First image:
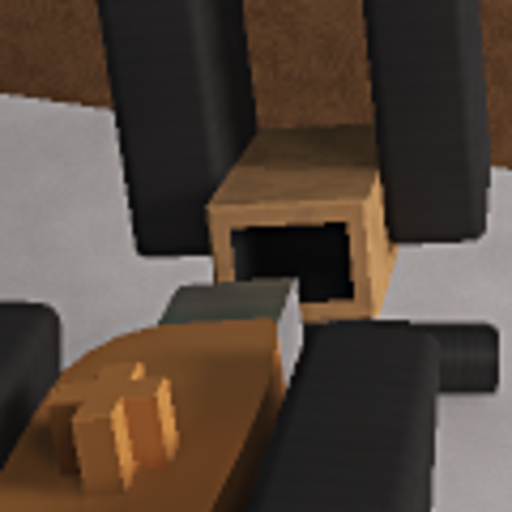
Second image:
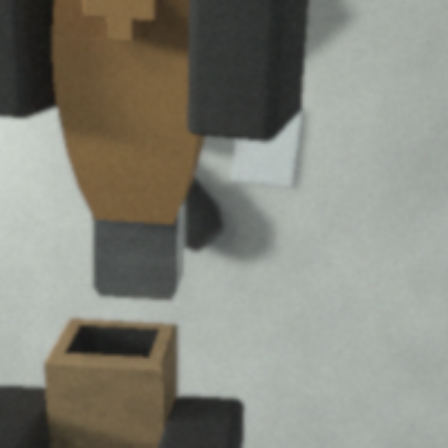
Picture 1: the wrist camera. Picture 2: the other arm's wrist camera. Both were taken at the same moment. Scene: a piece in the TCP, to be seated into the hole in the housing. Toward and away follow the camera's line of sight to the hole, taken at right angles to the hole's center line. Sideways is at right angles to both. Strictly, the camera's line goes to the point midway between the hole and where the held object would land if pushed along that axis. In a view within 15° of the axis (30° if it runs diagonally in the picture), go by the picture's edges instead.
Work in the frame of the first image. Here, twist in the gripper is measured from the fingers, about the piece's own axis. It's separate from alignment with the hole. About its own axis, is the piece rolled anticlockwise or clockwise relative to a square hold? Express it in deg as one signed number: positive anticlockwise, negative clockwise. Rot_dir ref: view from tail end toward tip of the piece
9

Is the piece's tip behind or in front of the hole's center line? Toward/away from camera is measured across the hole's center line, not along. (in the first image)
Behind

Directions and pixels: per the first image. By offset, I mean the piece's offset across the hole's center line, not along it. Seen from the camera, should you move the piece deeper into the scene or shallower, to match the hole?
Shallower

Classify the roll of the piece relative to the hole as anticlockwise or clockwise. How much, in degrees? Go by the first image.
1° anticlockwise

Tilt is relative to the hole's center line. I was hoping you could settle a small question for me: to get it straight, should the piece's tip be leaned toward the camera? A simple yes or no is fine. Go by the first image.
No

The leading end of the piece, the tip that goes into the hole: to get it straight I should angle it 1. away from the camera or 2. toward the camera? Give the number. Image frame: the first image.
1

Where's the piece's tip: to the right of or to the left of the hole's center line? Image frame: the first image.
Left
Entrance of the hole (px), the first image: (292, 264)
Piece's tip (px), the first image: (245, 313)
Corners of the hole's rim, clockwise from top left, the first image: (229, 228), (347, 221), (354, 300), (237, 306)
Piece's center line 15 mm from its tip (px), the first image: (205, 403)
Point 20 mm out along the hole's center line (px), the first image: (249, 355)
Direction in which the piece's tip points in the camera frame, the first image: [0.04, -0.29, 0.96]
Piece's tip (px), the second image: (139, 289)
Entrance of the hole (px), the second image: (113, 340)
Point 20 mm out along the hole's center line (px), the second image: (106, 189)
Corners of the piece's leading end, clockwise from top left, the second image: (110, 278), (177, 283), (171, 300), (99, 296)
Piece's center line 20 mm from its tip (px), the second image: (140, 129)
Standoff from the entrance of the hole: 6.4 mm
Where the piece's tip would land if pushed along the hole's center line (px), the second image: (141, 334)
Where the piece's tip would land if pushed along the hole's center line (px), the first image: (258, 286)

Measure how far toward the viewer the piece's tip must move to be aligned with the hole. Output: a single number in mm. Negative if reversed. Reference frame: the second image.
1.1

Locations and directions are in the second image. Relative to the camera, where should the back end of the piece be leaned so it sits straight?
Toward the camera
